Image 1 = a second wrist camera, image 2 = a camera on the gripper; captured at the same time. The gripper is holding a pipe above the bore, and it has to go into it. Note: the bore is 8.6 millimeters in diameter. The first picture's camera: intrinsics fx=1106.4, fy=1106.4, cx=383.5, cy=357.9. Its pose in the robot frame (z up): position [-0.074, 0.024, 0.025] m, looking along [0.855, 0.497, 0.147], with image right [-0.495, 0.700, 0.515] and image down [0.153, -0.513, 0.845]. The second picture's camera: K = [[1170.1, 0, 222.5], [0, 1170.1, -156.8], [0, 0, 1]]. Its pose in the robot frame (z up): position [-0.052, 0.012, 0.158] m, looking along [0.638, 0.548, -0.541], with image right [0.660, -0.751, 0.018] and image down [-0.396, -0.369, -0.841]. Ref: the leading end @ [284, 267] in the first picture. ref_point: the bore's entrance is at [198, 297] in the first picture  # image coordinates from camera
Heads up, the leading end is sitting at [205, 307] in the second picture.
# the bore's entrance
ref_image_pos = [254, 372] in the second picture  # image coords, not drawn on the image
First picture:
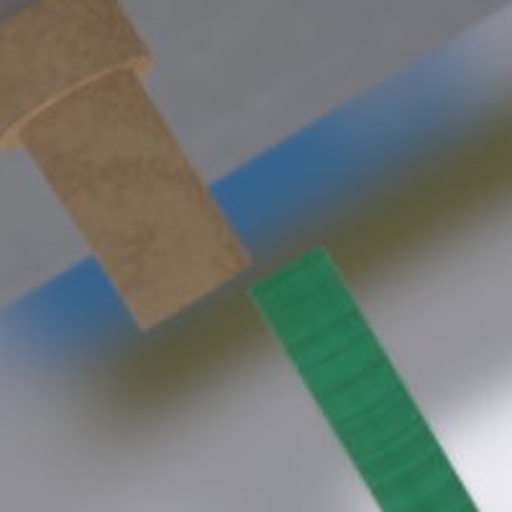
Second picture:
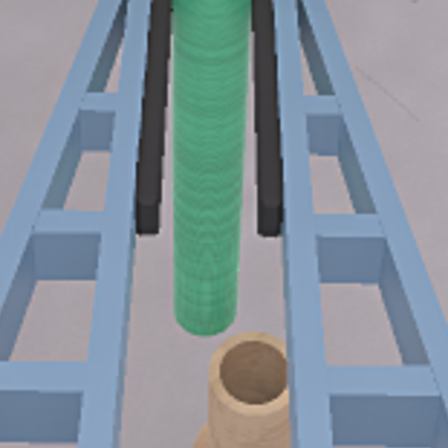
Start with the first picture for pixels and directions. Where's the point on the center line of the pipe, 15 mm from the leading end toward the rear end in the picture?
[366, 404]
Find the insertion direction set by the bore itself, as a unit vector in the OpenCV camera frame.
[-0.51, -0.84, -0.15]
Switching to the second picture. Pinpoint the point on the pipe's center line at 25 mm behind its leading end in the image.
[208, 178]
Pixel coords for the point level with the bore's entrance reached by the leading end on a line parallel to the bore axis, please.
[205, 316]
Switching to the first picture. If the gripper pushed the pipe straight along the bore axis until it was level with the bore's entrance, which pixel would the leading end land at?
[274, 250]
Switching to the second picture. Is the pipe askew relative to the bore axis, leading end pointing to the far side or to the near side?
Far side
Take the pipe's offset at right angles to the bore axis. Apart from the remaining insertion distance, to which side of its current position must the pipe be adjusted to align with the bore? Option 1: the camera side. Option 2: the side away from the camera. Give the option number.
1
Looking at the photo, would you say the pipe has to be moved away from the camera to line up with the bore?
No
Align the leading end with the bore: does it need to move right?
Yes
